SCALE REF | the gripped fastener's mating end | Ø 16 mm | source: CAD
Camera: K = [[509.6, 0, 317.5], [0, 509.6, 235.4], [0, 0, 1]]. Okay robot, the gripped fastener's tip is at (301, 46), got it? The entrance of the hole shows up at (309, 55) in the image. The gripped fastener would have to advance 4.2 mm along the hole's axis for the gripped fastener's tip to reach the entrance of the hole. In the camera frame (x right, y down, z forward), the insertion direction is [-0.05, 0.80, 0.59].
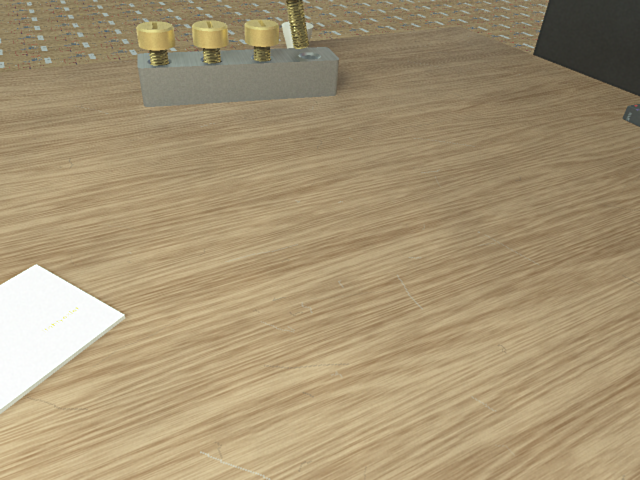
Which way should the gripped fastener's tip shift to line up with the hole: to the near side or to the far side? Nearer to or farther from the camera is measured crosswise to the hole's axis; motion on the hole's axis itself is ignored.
Near side
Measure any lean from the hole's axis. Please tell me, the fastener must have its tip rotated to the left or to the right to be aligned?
To the left.
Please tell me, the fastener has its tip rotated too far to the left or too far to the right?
Too far to the right.
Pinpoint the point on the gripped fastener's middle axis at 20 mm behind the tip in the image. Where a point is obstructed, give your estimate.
(297, 24)
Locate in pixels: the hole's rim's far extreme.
(309, 53)
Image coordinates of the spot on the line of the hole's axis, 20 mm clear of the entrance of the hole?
(310, 33)
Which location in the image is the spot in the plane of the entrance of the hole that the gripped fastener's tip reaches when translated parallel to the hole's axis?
(301, 50)
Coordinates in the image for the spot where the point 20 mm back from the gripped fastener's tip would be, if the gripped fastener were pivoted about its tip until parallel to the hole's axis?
(301, 24)
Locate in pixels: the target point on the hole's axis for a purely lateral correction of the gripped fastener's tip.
(310, 51)
